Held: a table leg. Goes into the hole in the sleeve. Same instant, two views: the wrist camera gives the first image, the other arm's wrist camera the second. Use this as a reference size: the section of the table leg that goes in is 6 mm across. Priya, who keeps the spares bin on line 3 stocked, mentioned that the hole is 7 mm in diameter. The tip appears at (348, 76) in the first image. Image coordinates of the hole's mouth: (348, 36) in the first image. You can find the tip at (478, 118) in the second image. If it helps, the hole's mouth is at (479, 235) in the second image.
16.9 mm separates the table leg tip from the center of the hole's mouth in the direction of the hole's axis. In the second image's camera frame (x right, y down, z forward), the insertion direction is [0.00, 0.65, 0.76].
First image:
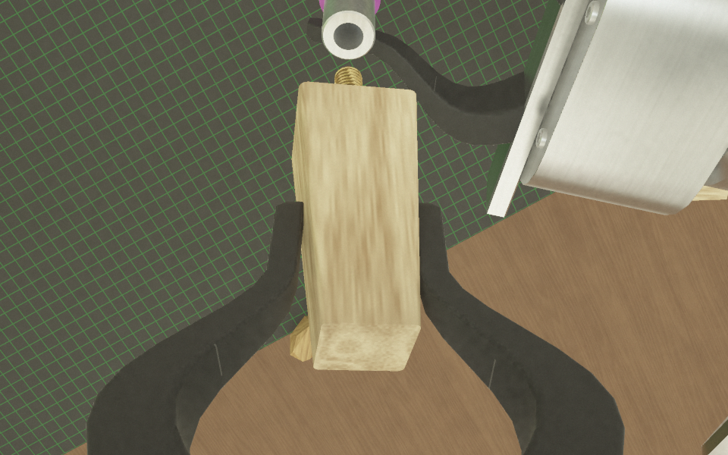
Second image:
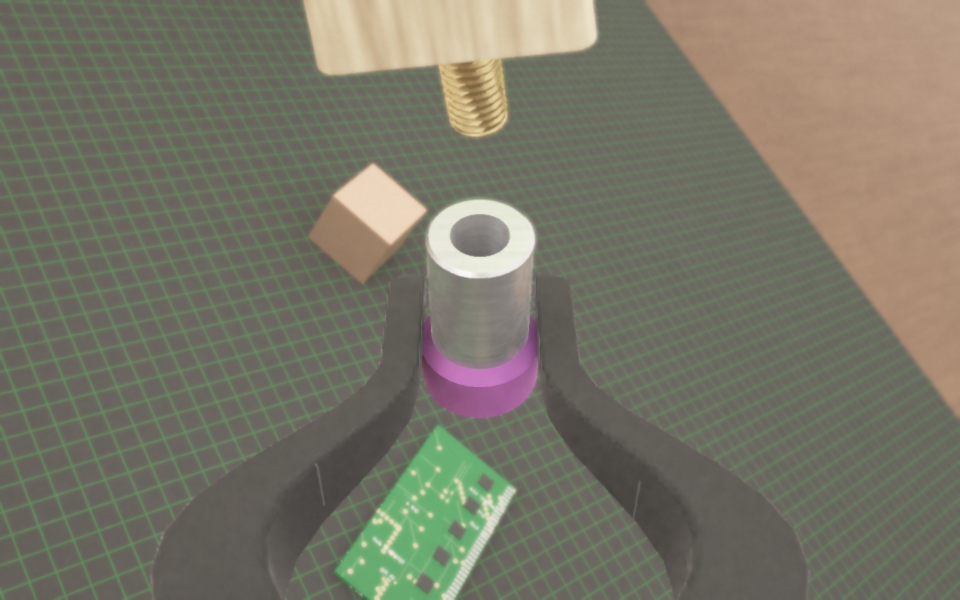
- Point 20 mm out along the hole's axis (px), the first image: (346, 84)
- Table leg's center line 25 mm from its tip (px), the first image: (353, 160)
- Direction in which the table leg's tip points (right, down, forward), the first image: [-0.06, -0.78, 0.62]
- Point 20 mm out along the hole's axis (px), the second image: (479, 91)
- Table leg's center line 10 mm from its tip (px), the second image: (465, 37)
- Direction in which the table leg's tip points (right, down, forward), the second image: [0.12, 0.59, 0.80]
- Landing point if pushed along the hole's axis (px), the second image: (479, 236)
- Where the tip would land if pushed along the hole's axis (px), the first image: (349, 37)
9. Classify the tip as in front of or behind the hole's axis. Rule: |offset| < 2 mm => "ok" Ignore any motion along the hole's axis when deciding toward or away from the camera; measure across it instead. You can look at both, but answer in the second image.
ok
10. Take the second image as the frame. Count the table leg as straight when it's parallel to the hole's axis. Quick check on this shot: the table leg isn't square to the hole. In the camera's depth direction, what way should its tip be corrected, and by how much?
Toward the camera, 4°
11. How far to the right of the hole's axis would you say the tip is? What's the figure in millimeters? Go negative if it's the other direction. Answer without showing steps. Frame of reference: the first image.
+0.2
